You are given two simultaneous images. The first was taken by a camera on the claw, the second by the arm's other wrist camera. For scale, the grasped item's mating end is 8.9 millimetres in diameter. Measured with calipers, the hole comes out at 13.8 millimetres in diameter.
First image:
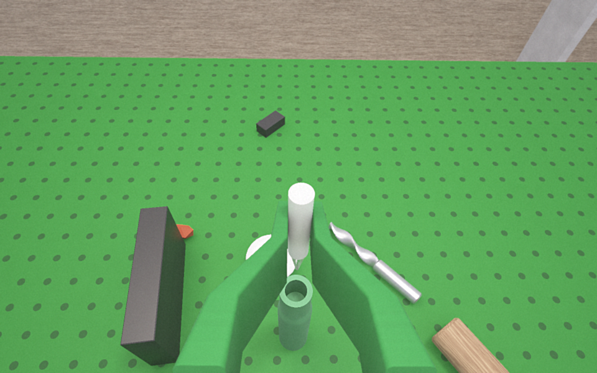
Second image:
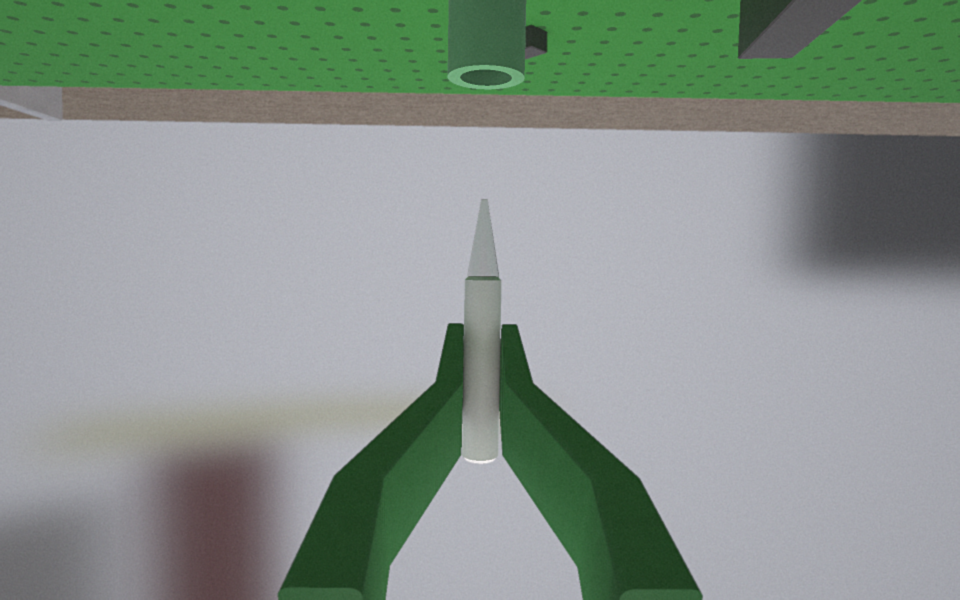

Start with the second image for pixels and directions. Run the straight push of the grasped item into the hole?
Yes. It's lined up and straight, so guide it straight in.
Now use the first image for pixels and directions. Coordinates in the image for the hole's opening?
(296, 290)
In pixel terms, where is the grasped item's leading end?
(297, 268)
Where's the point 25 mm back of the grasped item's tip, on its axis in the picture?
(298, 247)
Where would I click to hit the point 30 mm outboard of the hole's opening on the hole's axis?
(297, 270)
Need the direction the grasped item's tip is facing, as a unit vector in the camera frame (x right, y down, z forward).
[-0.03, 0.59, 0.80]
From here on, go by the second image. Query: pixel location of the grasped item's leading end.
(484, 199)
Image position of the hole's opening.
(485, 78)
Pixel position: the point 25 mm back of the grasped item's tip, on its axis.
(482, 291)
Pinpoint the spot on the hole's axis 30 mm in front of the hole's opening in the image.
(483, 191)
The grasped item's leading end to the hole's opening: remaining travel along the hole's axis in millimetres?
31.9 mm
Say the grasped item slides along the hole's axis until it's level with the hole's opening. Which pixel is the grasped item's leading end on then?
(486, 78)
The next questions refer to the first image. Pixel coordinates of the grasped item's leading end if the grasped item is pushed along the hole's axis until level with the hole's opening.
(295, 289)
